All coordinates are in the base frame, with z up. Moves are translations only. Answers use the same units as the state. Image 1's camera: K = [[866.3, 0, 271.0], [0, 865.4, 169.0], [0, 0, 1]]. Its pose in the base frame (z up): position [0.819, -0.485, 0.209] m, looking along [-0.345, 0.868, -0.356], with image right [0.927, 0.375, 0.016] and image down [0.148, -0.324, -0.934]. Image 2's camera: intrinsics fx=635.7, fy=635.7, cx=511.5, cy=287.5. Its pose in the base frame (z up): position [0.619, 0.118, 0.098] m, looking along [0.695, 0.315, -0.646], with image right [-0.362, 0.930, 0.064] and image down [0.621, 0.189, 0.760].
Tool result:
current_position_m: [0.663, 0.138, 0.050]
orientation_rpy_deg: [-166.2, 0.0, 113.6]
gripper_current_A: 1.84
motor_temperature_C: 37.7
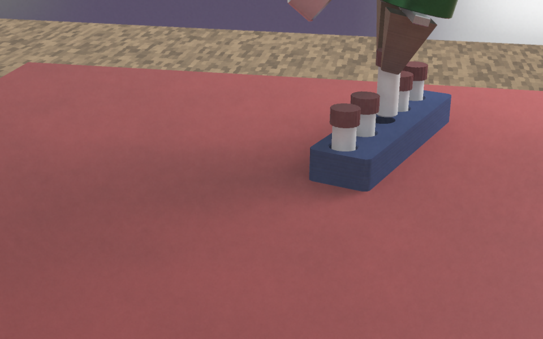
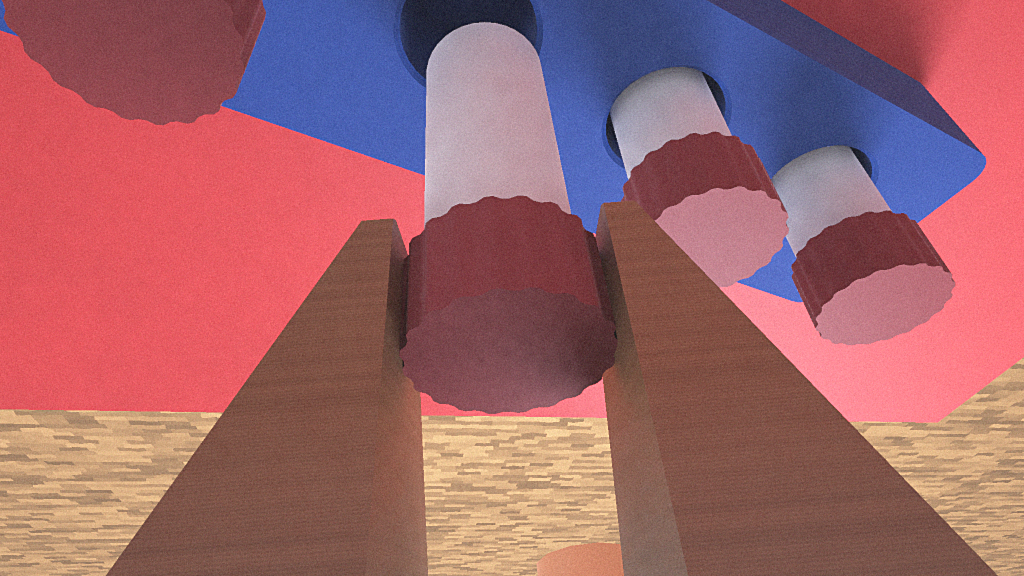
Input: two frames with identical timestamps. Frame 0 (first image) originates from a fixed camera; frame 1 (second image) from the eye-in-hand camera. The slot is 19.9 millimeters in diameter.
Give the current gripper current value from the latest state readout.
1.84 A
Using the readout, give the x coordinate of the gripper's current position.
0.663 m
